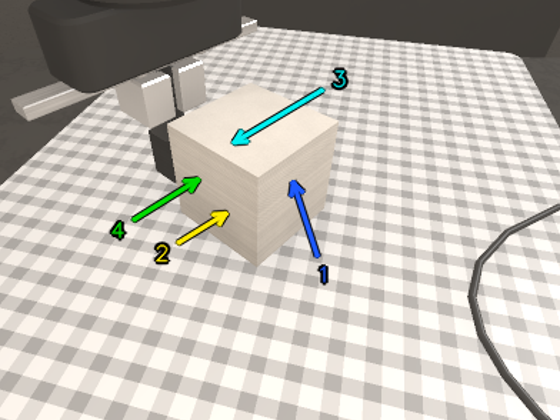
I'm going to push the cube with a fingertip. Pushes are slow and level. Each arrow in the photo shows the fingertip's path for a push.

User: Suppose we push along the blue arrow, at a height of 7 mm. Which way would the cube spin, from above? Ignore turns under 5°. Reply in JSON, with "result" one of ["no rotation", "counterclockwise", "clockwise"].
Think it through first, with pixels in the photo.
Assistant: The push goes from (317, 255) to (293, 182).
In the photo, it goes mostly up.
The center of mass is at (253, 170). Projected to the push's height, it's at (253, 200).
The push's line passes right of the center of mass.
Pushing up, right of the center of mass, turns it counterclockwise.
Answer: {"result": "counterclockwise"}
